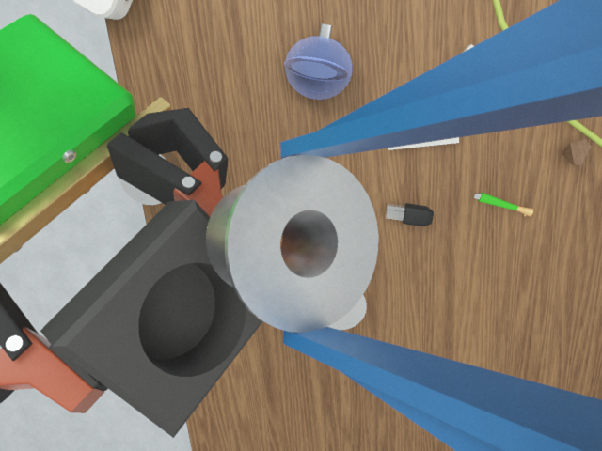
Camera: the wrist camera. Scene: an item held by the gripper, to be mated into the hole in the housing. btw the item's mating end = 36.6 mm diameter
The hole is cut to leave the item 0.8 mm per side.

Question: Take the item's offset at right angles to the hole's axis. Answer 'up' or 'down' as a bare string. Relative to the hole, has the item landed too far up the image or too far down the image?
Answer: up
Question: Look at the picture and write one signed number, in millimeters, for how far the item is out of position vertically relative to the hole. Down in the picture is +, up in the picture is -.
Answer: -31.0 mm
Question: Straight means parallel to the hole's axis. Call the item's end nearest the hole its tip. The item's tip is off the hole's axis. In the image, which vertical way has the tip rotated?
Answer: Up
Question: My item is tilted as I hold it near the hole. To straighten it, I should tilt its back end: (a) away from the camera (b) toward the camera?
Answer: a
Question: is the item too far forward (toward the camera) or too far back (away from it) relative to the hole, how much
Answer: too far back, 9.4 mm
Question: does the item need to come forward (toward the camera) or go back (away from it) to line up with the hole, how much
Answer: forward, 9.4 mm
